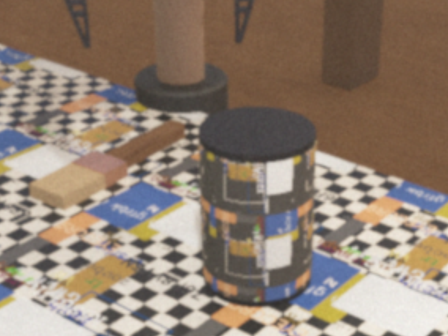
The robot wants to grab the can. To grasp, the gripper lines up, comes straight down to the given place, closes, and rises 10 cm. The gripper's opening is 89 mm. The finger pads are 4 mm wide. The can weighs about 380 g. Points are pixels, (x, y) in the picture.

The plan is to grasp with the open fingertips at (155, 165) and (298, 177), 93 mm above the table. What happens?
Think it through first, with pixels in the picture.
Way in: clear.
The fingers overlap it by 17 mm from their tips.
They meet a corner or a slope.
That's too steep for friction to hold.
Answer: It slips out as the fingers close.
